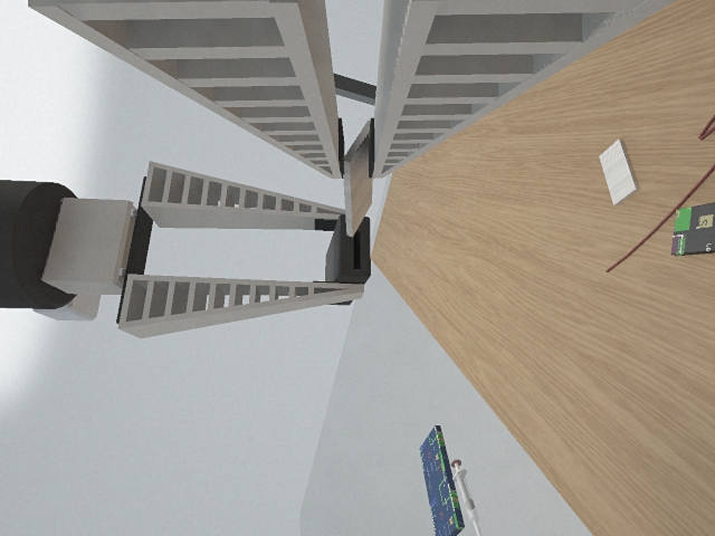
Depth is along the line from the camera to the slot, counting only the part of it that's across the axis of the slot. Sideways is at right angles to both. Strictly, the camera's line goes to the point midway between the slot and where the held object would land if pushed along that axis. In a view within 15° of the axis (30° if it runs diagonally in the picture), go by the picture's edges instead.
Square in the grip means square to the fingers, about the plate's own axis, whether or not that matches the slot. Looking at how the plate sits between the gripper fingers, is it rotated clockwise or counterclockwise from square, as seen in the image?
Clockwise
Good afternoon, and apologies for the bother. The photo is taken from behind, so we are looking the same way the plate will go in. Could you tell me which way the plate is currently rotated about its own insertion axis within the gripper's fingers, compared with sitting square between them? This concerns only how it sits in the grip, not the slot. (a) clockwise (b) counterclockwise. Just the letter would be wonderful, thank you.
a
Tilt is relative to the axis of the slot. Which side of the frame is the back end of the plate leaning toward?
Left
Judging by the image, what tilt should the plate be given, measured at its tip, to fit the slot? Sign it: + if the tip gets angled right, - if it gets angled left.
-13°
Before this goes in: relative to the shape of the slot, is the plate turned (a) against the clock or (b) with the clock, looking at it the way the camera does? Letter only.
b
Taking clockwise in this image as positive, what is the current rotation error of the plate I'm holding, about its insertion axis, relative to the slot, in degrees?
+27°
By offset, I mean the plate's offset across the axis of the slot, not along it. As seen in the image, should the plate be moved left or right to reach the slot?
Right
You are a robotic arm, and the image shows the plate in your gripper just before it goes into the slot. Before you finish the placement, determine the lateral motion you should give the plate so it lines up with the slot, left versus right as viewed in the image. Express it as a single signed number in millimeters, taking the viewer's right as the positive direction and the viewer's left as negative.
+5.6 mm
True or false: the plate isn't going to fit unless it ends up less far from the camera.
True
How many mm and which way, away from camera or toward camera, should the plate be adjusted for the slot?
3.0 mm toward the camera.
